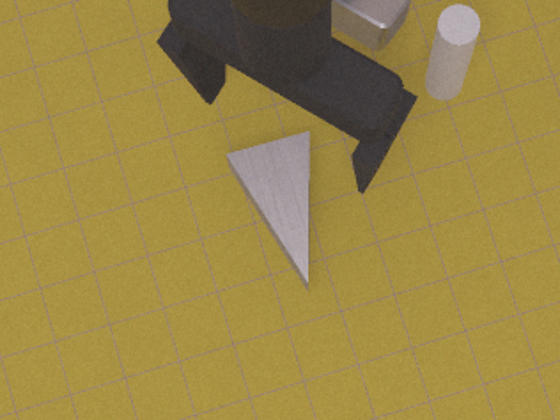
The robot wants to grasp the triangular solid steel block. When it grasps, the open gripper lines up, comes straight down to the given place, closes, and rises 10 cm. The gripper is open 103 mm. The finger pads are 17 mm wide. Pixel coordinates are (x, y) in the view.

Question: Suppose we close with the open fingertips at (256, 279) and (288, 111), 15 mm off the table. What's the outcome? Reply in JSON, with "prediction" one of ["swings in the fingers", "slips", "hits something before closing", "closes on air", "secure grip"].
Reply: {"prediction": "slips"}
